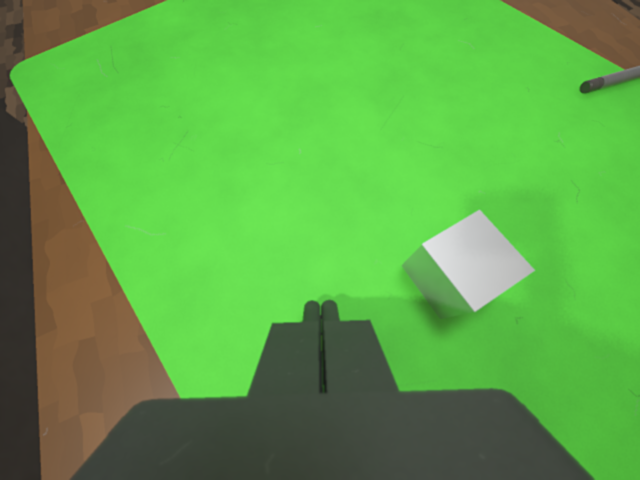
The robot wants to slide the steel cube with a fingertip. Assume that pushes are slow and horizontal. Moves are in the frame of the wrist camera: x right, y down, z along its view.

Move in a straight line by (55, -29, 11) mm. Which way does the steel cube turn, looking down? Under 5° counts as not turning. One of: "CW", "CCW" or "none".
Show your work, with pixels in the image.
The push goes from (320, 313) to (416, 257).
In the image, it goes mostly right.
The center of mass is at (458, 267). Projected to the push's height, it's at (452, 271).
The push's line passes above the center of mass.
Pushing right, above the center of mass, turns it clockwise.
Answer: CW

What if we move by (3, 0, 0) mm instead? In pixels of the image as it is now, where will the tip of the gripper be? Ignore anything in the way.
(325, 313)
